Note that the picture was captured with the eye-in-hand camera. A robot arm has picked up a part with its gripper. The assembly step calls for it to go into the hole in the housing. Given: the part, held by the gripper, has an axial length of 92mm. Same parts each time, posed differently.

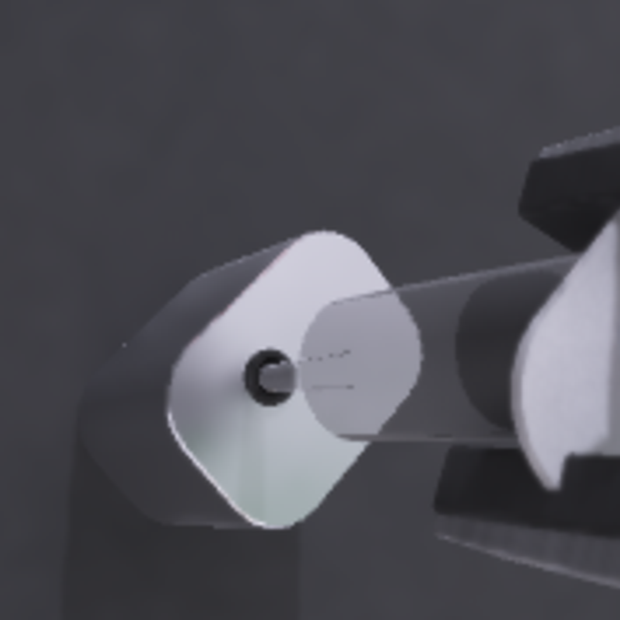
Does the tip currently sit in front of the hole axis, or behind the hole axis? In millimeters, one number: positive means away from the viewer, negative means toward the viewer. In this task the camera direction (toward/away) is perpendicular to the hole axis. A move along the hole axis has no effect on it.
-2.4
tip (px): [270, 378]
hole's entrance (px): [273, 376]
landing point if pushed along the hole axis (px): [261, 380]
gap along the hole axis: 2.7 mm

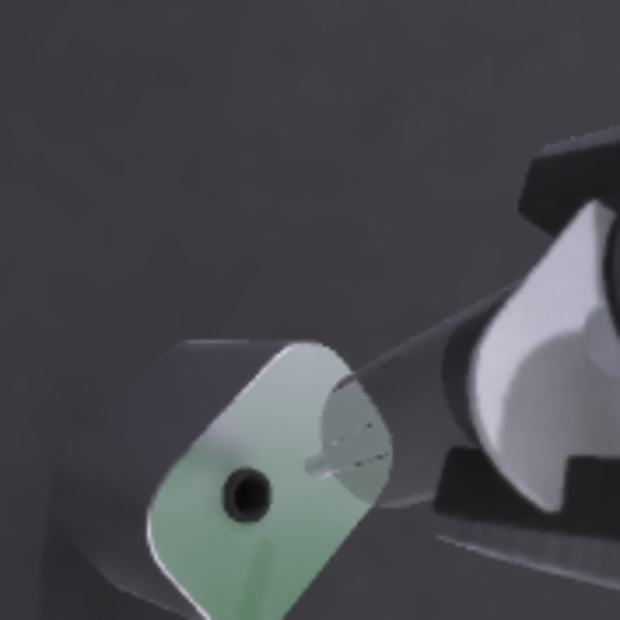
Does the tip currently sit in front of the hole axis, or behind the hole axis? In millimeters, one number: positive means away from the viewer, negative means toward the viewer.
+4.7
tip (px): [315, 466]
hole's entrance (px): [250, 496]
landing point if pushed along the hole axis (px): [279, 460]
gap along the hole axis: 10.6 mm

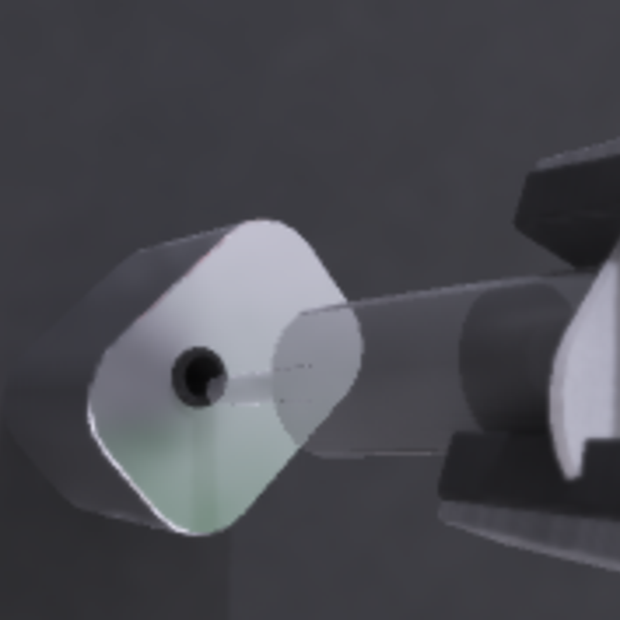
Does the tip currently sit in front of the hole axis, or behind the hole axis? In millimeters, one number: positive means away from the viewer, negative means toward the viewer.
+1.6
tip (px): [217, 391]
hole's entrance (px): [202, 377]
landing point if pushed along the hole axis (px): [212, 391]
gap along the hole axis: 1.8 mm

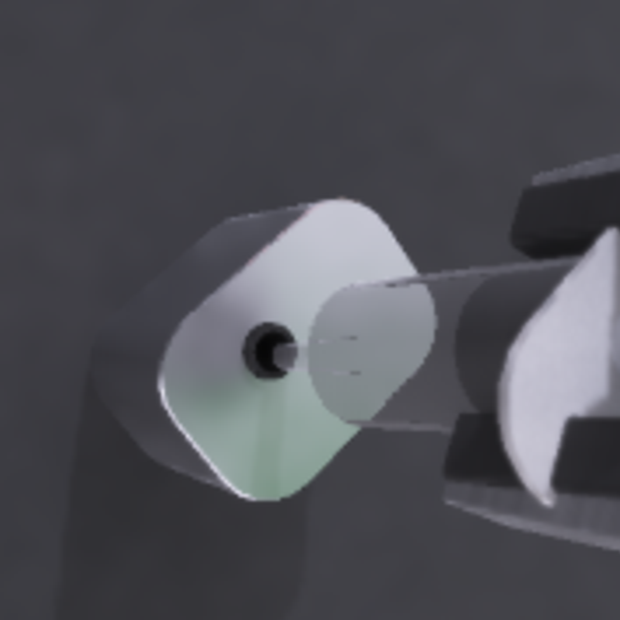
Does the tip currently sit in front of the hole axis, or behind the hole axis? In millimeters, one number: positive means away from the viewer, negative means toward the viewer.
+1.9
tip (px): [283, 357]
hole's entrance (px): [273, 351]
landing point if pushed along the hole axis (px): [282, 357]
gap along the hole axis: 0.3 mm

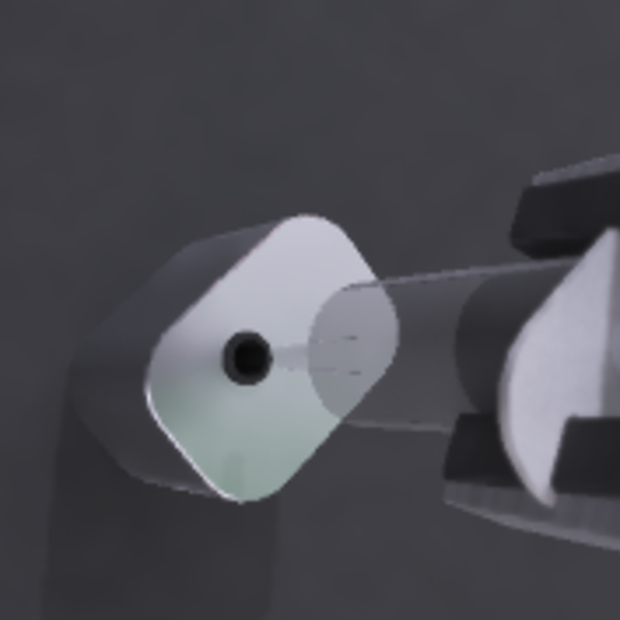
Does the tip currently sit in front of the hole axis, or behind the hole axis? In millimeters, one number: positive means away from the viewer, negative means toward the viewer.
0.0
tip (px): [283, 357]
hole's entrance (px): [250, 358]
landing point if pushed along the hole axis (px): [250, 358]
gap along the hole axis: 11.9 mm

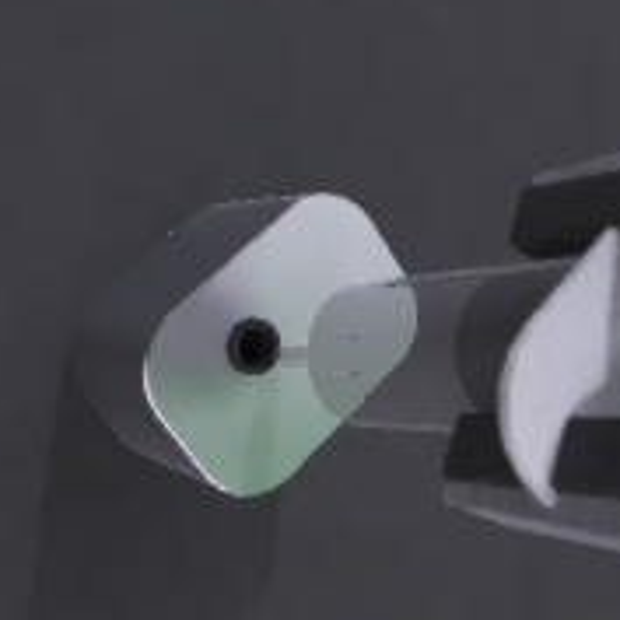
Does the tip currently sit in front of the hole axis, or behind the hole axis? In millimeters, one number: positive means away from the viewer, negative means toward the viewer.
+4.5
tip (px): [283, 357]
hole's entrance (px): [257, 346]
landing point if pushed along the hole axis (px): [279, 356]
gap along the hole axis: 1.7 mm

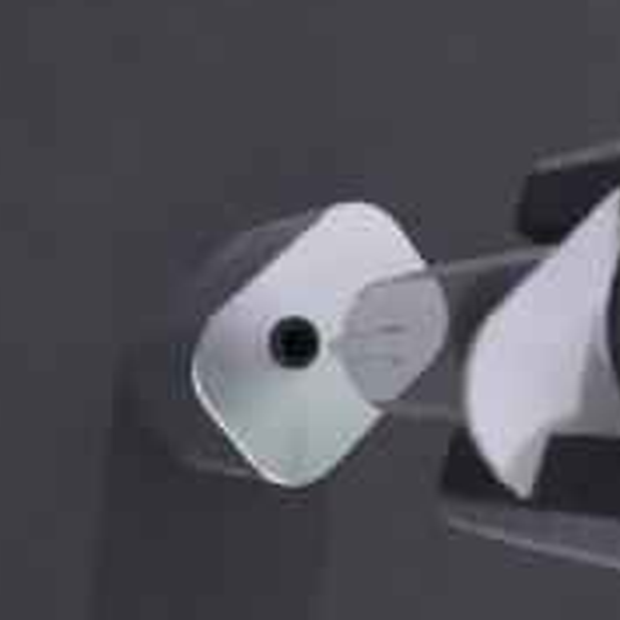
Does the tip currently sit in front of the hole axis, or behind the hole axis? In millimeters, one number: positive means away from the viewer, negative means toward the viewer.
+3.2
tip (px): [339, 347]
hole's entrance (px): [297, 342]
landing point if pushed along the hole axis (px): [313, 349]
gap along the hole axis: 9.4 mm

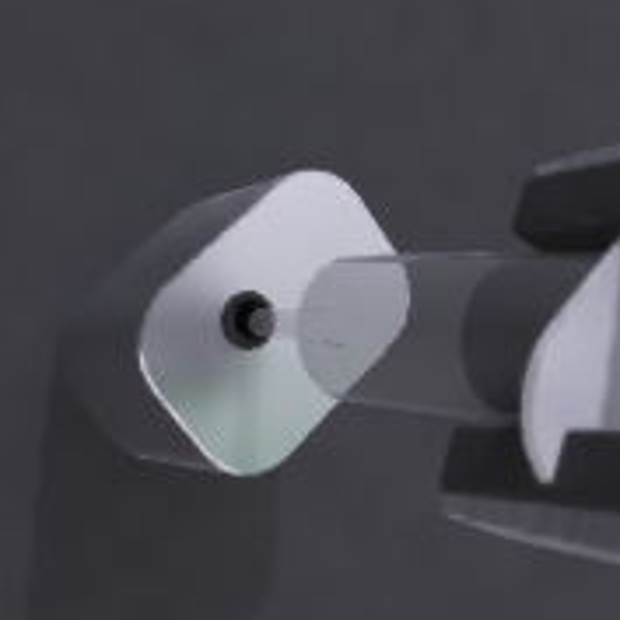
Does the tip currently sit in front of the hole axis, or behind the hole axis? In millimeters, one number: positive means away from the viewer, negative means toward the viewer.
+1.3
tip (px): [259, 322]
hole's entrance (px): [251, 320]
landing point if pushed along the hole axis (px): [258, 322]
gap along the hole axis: 0.4 mm
